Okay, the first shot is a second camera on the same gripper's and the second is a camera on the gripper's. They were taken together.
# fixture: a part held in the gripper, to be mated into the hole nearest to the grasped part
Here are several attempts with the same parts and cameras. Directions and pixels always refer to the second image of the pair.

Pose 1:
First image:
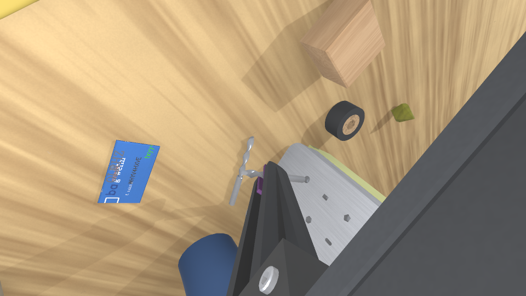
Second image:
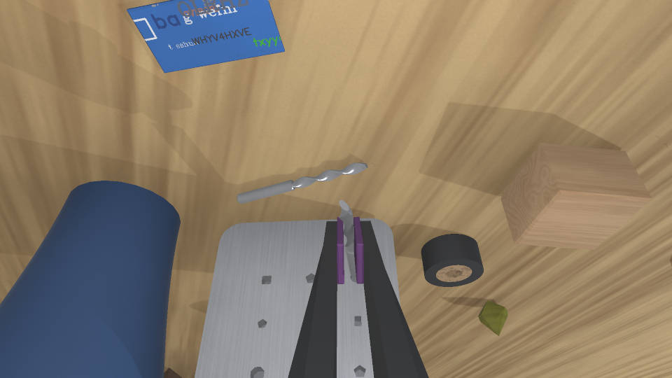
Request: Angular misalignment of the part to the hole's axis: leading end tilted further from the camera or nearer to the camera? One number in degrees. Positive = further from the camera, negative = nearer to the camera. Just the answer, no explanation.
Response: 7.8
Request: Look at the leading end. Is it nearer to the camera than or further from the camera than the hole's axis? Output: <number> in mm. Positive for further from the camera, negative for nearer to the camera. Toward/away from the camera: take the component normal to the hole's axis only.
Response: -1.7
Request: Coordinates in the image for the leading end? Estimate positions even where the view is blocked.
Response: [355, 273]
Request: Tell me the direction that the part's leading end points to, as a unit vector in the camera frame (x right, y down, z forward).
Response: [0.10, 0.51, 0.85]

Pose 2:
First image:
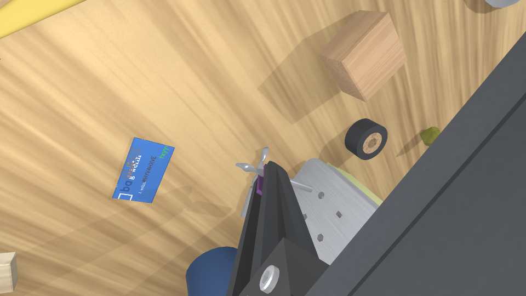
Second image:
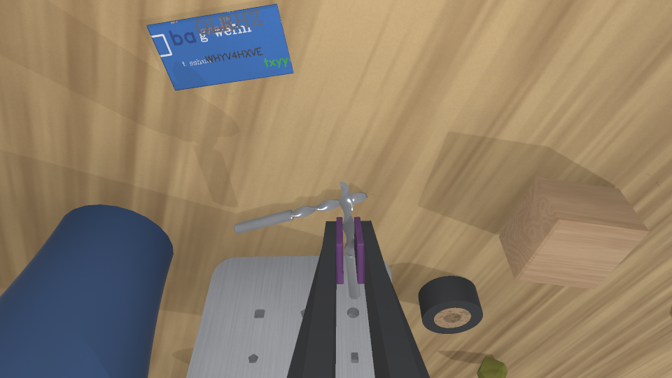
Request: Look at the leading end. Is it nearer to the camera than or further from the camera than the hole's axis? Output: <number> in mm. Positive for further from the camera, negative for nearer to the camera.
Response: 1.3
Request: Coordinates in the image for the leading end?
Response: [354, 295]
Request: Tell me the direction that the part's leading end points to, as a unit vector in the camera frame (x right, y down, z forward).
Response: [0.08, 0.74, 0.66]

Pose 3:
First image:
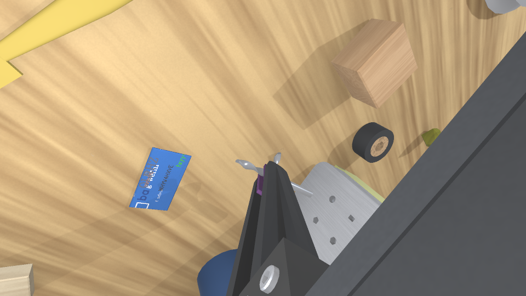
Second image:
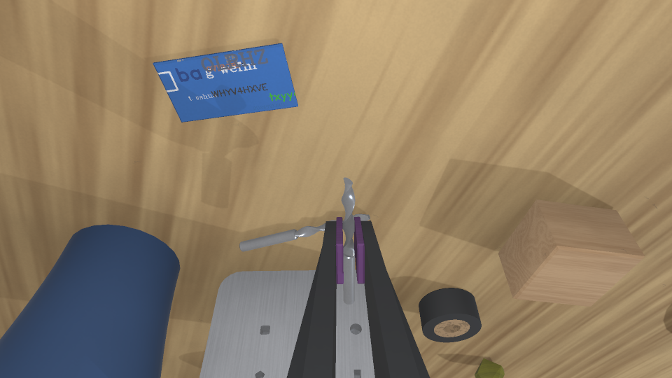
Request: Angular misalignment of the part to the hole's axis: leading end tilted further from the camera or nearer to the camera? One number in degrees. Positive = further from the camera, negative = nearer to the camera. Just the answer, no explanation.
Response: -7.1
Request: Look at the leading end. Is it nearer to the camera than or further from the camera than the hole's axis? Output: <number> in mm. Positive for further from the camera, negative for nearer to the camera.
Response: 0.7
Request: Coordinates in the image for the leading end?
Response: [349, 300]
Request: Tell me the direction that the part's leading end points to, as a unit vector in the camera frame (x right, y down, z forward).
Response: [0.02, 0.80, 0.60]

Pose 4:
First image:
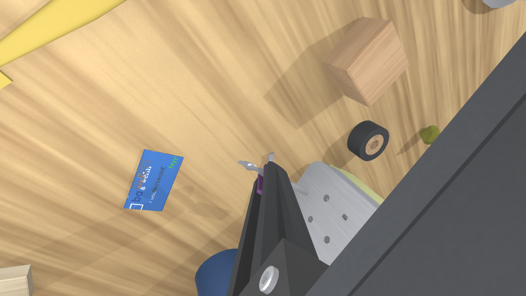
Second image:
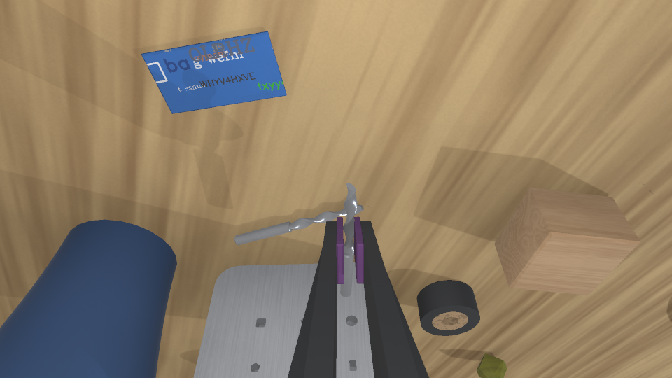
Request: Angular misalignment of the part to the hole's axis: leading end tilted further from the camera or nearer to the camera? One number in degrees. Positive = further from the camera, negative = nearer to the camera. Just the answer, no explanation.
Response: 0.0
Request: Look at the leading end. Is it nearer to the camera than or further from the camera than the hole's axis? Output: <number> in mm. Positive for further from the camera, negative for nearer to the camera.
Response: 2.3
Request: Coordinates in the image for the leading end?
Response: [345, 293]
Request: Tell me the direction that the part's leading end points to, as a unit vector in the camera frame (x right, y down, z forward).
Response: [-0.01, 0.72, 0.69]

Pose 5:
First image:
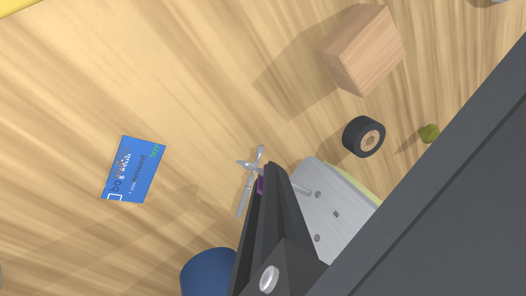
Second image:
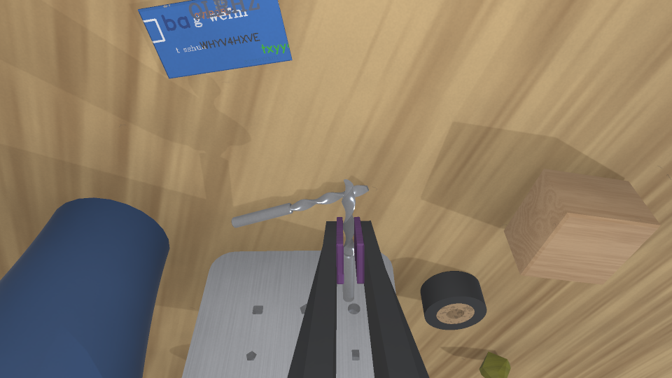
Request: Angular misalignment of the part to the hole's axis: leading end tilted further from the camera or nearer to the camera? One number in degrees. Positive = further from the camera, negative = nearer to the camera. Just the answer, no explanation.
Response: -3.1
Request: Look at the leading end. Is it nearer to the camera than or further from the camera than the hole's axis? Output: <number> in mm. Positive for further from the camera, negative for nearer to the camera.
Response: 1.6
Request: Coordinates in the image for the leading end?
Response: [348, 298]
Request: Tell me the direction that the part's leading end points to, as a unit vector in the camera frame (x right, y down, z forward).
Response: [0.02, 0.77, 0.63]
